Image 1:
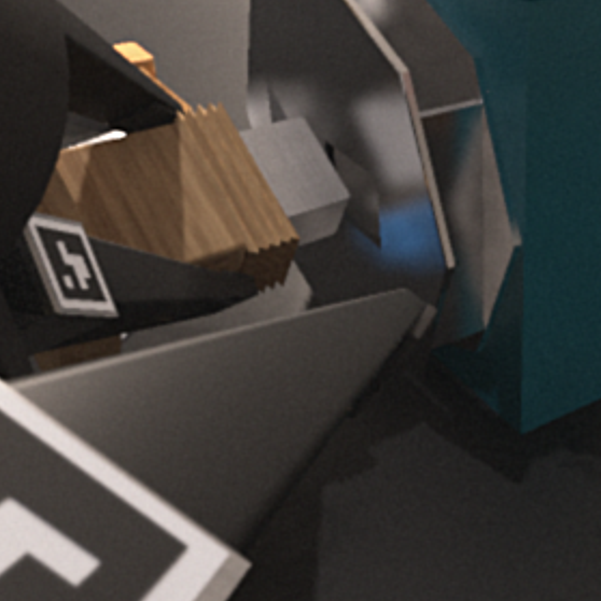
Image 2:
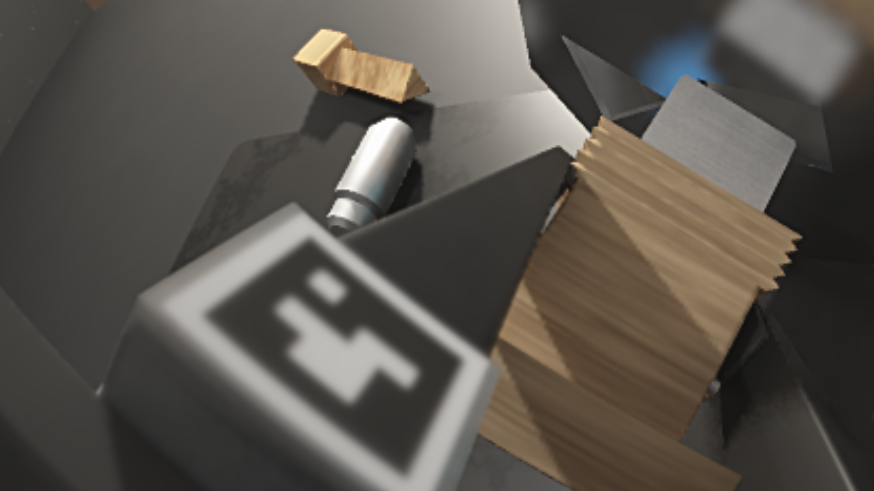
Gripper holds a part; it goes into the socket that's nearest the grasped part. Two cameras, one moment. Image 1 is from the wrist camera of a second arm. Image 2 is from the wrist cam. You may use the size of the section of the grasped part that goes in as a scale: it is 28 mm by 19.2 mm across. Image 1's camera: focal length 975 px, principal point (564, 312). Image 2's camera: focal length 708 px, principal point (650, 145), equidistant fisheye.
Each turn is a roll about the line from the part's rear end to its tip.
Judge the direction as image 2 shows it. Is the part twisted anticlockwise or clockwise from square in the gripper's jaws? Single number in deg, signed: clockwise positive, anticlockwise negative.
-12
